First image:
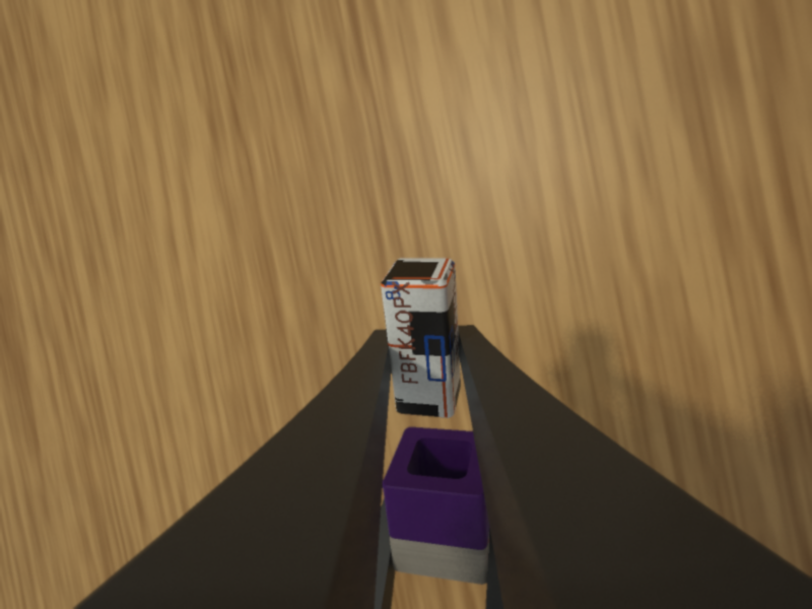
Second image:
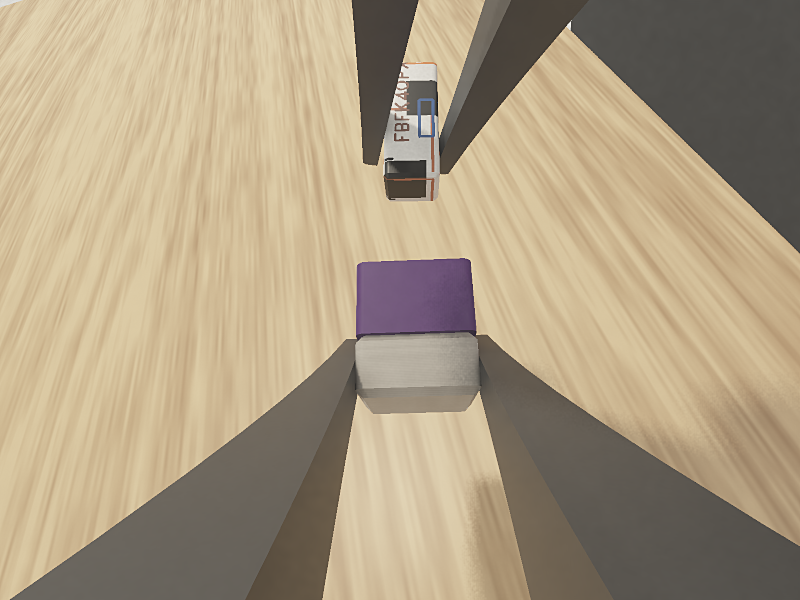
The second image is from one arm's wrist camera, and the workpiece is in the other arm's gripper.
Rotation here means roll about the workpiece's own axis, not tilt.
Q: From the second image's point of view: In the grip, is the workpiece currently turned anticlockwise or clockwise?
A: Anticlockwise

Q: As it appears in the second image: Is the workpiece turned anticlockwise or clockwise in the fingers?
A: Anticlockwise

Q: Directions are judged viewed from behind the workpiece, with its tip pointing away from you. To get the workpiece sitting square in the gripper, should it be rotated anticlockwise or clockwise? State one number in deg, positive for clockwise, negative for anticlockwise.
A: -13

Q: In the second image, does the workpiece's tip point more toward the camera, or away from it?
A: Toward
